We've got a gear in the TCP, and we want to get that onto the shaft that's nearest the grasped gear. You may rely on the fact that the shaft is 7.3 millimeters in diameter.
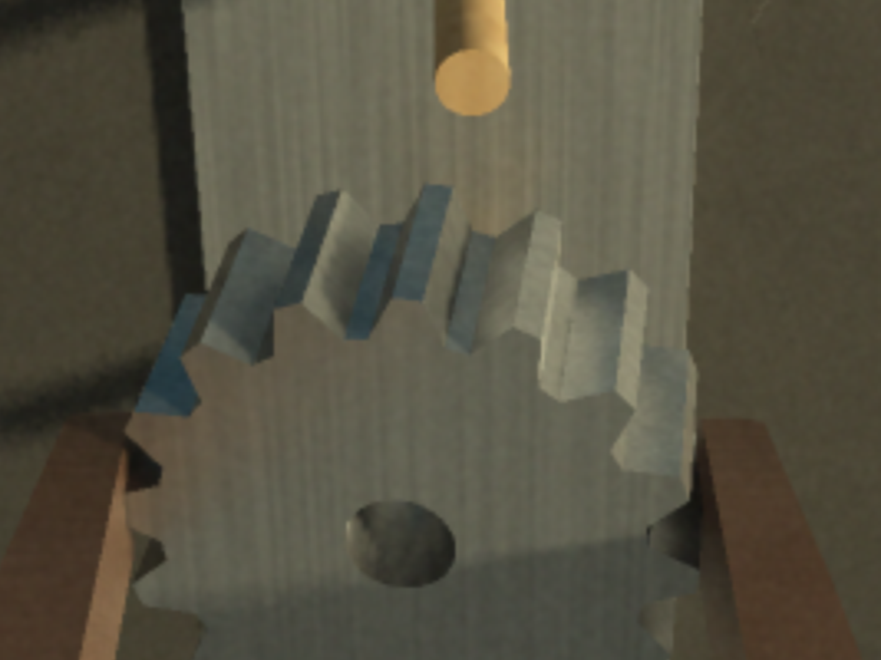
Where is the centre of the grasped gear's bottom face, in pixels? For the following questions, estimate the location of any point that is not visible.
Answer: [430, 417]

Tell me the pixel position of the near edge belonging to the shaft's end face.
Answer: [471, 49]

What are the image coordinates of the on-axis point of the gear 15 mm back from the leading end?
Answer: [399, 544]

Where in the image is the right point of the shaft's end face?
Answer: [509, 82]

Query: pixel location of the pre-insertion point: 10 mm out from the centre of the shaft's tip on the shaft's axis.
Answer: [474, 134]

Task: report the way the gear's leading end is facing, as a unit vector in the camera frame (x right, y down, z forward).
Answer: [0.15, -0.47, 0.87]

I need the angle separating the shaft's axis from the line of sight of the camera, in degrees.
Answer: 29 deg

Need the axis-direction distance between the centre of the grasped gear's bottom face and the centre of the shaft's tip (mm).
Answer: 46.4 mm

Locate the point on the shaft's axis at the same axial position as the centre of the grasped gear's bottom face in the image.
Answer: [483, 368]

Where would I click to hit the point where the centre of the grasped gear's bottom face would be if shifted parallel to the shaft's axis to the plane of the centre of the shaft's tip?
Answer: [430, 125]

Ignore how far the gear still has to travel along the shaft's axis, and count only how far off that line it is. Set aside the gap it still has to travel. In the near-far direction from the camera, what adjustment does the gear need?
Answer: Move it nearer the camera.

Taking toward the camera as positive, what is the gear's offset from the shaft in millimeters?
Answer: -4.7 mm

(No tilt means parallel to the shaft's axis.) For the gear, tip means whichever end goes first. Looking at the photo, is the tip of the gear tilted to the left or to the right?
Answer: To the right.

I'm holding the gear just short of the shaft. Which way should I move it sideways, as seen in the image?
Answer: Right.

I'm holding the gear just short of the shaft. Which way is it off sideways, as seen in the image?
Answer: Left.
